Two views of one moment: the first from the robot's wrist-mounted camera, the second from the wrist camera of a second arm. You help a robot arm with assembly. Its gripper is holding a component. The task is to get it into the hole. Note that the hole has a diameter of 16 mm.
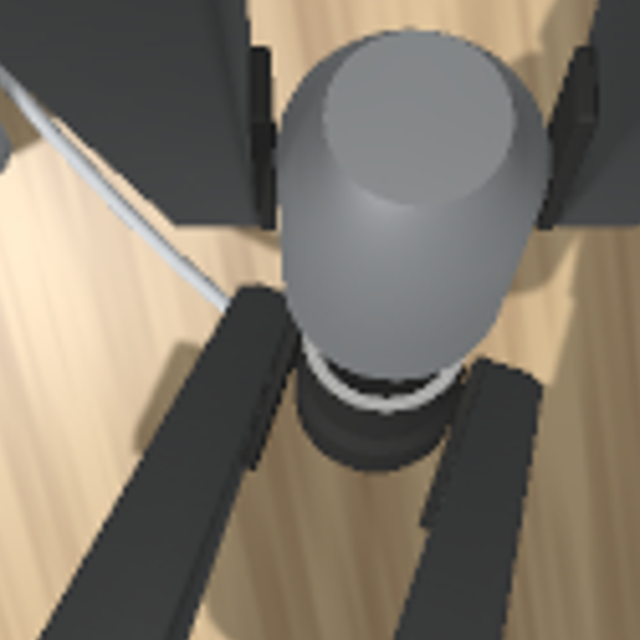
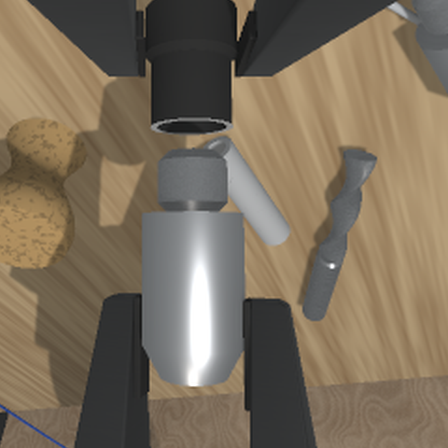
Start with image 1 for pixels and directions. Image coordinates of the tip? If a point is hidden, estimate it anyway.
(387, 315)
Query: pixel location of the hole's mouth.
(385, 330)
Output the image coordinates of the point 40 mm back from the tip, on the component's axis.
(411, 165)
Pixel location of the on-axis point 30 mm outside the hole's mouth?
(400, 234)
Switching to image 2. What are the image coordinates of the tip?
(192, 151)
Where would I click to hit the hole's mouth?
(191, 127)
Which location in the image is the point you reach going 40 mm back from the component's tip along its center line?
(193, 333)
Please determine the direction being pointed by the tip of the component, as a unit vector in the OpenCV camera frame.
[0.00, -0.99, 0.12]
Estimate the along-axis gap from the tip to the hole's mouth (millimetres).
5.7 mm
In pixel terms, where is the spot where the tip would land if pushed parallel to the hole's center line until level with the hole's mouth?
(191, 127)
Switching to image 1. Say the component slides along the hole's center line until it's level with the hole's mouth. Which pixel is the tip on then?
(385, 331)
